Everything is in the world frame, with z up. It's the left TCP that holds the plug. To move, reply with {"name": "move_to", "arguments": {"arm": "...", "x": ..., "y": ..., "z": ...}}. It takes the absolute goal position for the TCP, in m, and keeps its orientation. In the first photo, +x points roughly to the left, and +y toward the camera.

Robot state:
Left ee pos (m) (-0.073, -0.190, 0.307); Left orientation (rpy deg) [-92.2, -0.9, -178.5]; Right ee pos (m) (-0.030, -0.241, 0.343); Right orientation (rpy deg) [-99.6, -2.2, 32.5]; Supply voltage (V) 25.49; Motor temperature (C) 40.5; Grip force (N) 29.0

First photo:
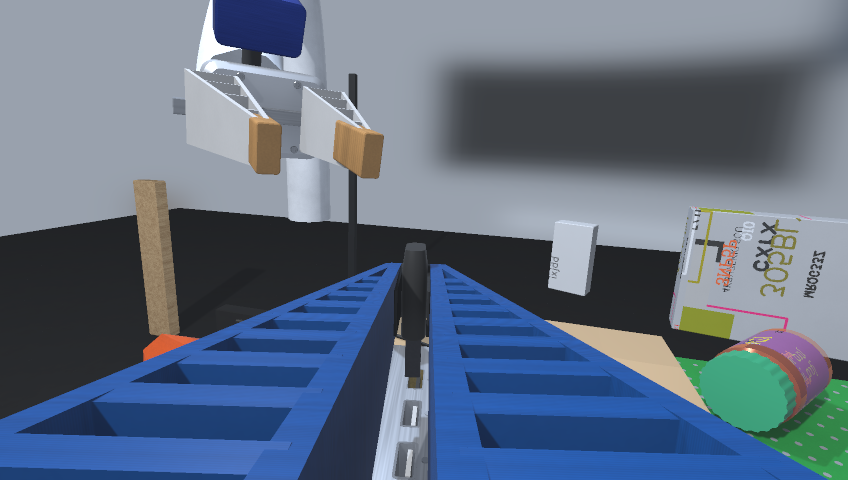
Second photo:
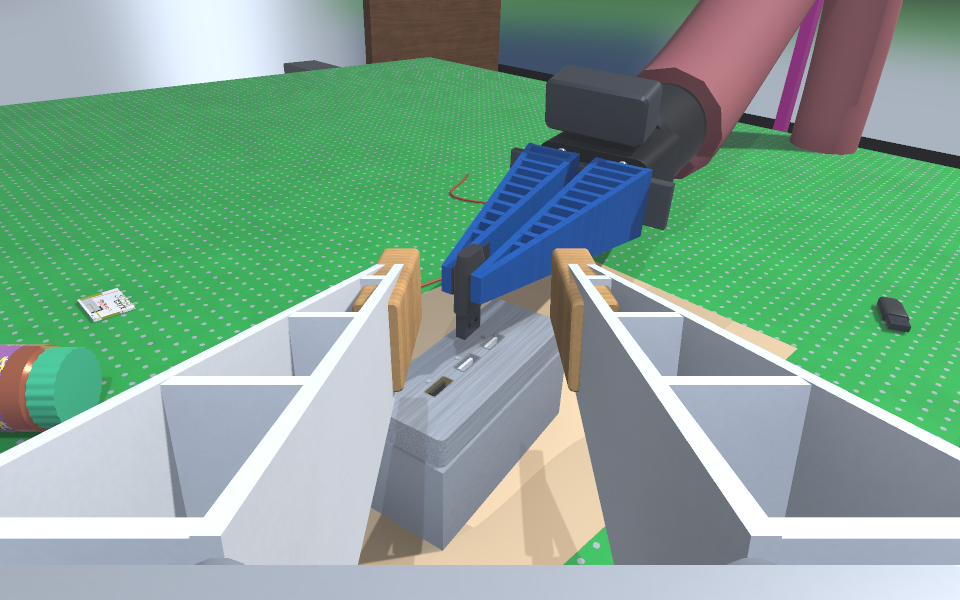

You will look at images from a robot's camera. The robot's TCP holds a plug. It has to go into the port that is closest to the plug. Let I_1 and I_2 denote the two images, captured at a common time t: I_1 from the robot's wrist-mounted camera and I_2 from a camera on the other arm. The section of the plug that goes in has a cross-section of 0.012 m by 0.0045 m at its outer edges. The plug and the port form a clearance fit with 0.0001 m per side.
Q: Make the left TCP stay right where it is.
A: {"name": "move_to", "arguments": {"arm": "left", "x": -0.073, "y": -0.190, "z": 0.307}}
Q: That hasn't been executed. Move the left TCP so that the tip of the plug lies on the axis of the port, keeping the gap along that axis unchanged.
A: {"name": "move_to", "arguments": {"arm": "left", "x": -0.073, "y": -0.190, "z": 0.307}}
